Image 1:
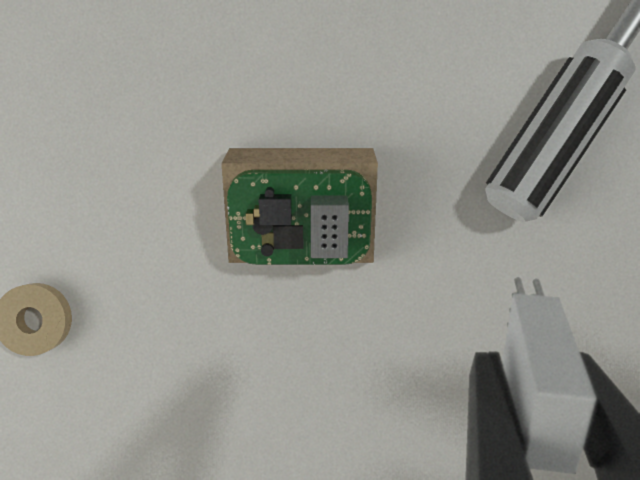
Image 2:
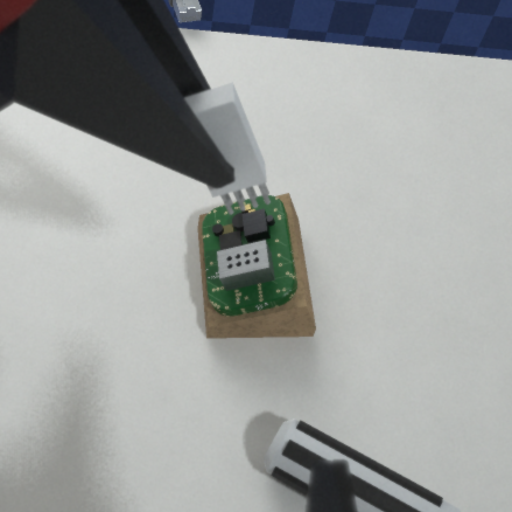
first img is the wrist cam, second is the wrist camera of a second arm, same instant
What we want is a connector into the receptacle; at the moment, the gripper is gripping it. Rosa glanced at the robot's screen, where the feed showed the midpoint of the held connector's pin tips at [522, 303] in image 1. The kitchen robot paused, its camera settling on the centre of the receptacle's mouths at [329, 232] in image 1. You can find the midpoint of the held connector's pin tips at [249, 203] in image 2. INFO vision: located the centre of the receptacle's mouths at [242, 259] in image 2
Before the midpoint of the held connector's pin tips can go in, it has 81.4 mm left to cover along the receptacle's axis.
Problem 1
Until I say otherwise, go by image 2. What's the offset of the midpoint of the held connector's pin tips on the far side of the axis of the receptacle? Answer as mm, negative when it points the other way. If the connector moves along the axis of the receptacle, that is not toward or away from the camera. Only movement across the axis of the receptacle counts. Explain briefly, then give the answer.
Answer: Image 2: tip at [249, 203], receptacle at [242, 259]
Image 1: tip at [522, 303], receptacle at [329, 232]
Let g be the gap along the axis, d the offset away from image 2's camera, and s the offset to the right in image 2
s ≈ 9.5 mm
In image 2 it looks 12.9 mm out along the axis: 0.58 g + 0.82 d - 0.02 s = 12.9
In image 1 it looks 38.5 mm across the axis (right is positive): -0.97 d - 0.22 s = 38.5
Solving: g = 81.7 mm, d = -41.8 mm
Answer: -41.8
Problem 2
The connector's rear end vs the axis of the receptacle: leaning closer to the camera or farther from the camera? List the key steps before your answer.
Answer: Tip at [249, 203]
30 mm back along its center line: [212, 120]
If it were straight, that would be at [218, 133]
The difference has a component of 14.8 px farther from the camera
At about 2.95 px/mm, that's 14.8 / 2.95 = 5.0 mm
Its rear end leans asin(5.0 / 30) = 10° that way, so its tip points closer to the camera
Answer: Farther
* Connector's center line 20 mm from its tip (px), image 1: [539, 365]
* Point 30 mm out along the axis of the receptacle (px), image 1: [331, 273]
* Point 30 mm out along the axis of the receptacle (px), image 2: [220, 215]
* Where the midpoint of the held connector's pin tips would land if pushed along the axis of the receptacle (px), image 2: [307, 334]
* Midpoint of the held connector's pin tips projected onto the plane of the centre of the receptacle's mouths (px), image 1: [445, 175]
